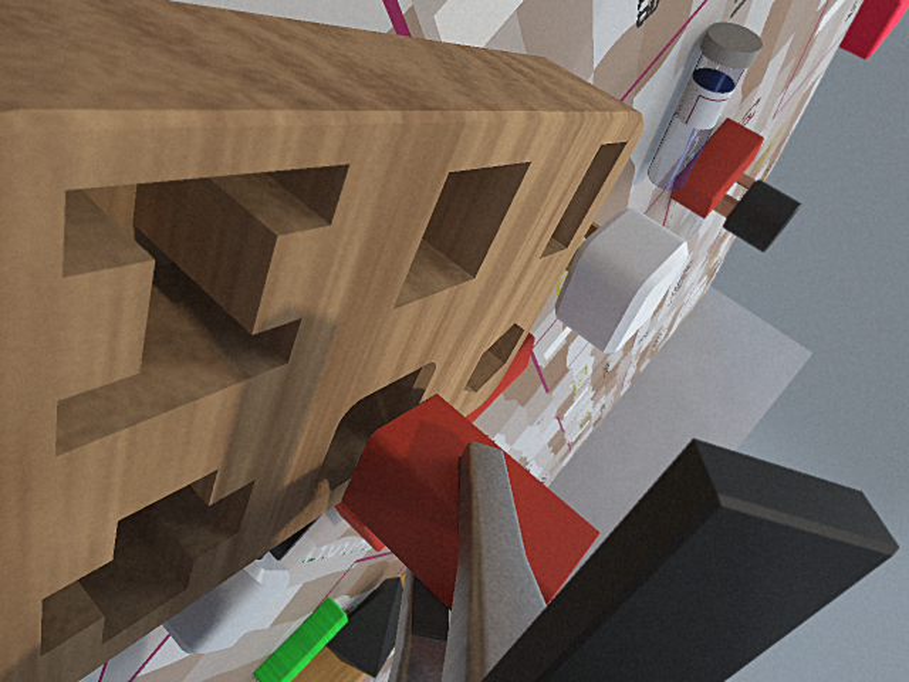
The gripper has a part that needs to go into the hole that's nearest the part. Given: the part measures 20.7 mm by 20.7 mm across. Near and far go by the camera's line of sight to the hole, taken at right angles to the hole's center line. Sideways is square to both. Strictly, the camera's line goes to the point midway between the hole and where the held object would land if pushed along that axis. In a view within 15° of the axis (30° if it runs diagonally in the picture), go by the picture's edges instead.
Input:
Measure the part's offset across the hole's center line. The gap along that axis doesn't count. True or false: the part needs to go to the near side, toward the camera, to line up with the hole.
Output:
True
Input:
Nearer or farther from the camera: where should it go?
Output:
nearer
